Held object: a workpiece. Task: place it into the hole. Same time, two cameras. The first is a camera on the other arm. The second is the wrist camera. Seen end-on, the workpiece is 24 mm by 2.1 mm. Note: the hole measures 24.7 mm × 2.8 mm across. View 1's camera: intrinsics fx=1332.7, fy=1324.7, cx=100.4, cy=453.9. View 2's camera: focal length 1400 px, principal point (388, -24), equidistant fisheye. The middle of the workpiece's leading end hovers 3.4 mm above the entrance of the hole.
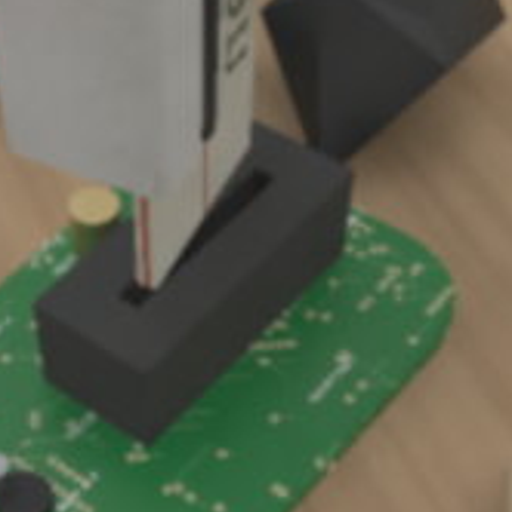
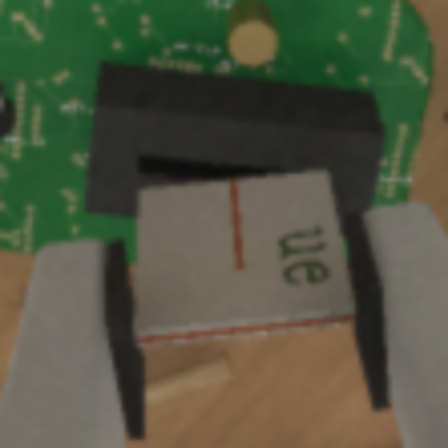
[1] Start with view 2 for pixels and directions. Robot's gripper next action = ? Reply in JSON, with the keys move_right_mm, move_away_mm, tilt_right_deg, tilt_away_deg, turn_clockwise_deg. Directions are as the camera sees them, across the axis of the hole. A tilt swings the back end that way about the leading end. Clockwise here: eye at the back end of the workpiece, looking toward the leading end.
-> {"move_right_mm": 0.1, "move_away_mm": 0.2, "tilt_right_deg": 0, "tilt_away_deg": 0, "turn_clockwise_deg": 13}
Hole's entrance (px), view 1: (198, 234)
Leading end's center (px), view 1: (196, 212)
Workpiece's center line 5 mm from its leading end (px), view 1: (196, 179)
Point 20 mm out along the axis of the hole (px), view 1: (198, 93)
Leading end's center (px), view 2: (234, 186)
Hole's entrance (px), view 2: (233, 175)
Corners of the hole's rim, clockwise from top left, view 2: (140, 155), (329, 175), (325, 193), (138, 174)
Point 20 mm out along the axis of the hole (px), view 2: (240, 256)
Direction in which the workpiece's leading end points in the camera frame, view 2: [-0.14, -0.35, 0.93]
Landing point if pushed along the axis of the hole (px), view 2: (233, 173)
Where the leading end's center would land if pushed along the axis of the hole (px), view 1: (195, 234)
